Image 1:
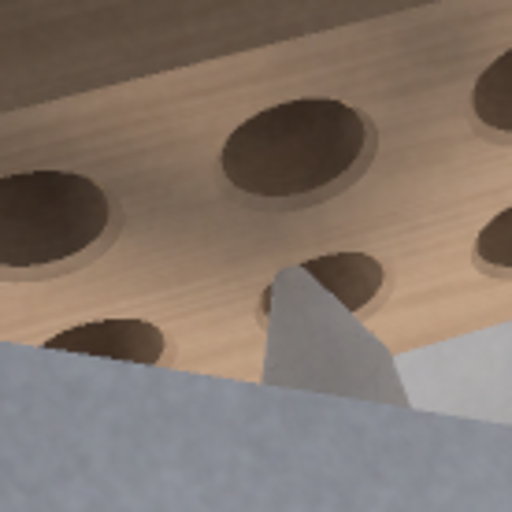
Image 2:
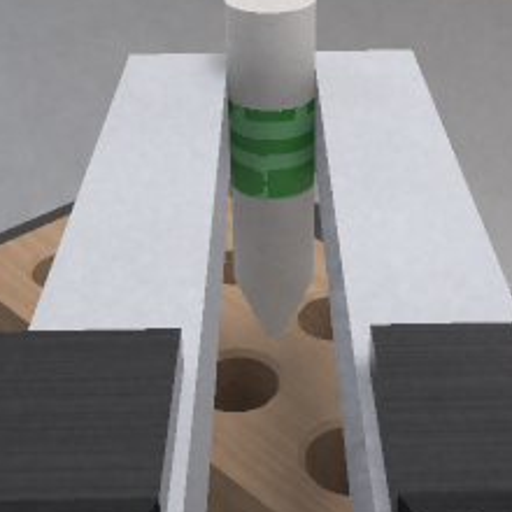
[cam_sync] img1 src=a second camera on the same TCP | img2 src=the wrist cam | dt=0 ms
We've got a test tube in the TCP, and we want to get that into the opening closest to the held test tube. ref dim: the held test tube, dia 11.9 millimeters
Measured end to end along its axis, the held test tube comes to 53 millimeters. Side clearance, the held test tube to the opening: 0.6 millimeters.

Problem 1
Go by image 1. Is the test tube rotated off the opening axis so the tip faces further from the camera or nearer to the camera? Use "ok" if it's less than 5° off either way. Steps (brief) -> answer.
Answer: Tip at (290, 275)
10 mm back along its center line: (324, 369)
If it were straight, that would be at (324, 369)
The difference has a component of 0.1 px further from the camera
At about 5.69 px/mm, that's 0.1 / 5.69 = 0.0 mm
Its tail end leans asin(0.0 / 10) = 0° that way
Final answer: ok
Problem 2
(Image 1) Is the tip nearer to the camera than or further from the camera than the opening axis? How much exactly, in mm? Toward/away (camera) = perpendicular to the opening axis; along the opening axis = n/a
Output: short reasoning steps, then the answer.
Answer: Image 1: tip at (290, 275), opening at (297, 158)
Image 2: tip at (275, 332), opening at (237, 378)
Let g be the gap along the axis, d the offset away from image 1's camera, and s the offset to the right in image 1
s ≈ -4.3 mm
In image 1 it looks 9.2 mm out along the axis: 0.81 g + 0.59 d + 0.01 s = 9.2
In image 2 it looks 6.1 mm across the axis (right is positive): 0.69 d - 0.73 s = 6.1
Solving: g = 8.3 mm, d = 4.3 mm
Final answer: Further, 4.3 mm
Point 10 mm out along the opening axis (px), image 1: (332, 250)
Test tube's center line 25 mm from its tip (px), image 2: (273, 189)
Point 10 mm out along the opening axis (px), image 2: (235, 326)
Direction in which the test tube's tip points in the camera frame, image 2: [0.01, 0.91, 0.41]
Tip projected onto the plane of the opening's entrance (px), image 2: (275, 375)
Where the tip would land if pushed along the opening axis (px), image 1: (262, 201)
